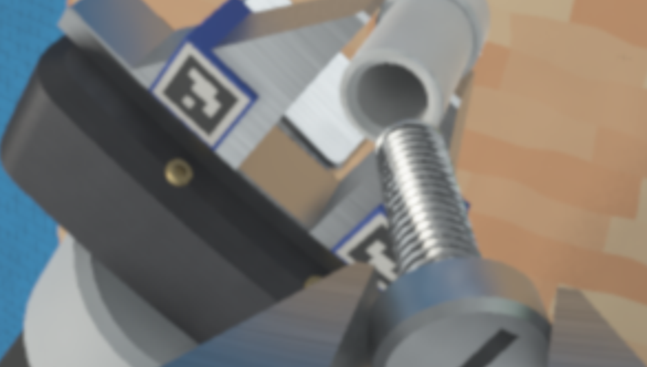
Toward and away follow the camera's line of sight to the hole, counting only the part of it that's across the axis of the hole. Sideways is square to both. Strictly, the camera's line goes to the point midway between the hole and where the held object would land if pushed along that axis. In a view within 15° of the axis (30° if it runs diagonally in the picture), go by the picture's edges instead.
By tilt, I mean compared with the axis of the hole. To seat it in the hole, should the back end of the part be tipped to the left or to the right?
left
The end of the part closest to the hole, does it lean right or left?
It leans left.
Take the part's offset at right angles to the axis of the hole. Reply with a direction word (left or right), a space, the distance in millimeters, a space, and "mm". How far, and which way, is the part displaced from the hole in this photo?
right 5.5 mm
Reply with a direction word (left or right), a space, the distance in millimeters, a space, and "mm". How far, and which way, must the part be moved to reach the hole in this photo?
left 5.5 mm
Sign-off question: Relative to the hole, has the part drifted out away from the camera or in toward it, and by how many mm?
Out away from the camera, 0.6 mm
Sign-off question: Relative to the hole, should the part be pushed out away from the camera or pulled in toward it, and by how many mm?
In toward the camera, 0.6 mm
